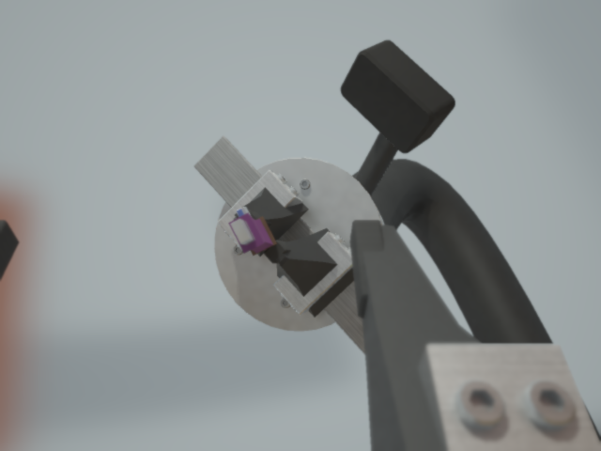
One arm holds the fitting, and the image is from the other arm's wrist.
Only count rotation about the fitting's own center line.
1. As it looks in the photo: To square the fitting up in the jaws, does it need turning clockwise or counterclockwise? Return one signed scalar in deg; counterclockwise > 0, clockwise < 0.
16
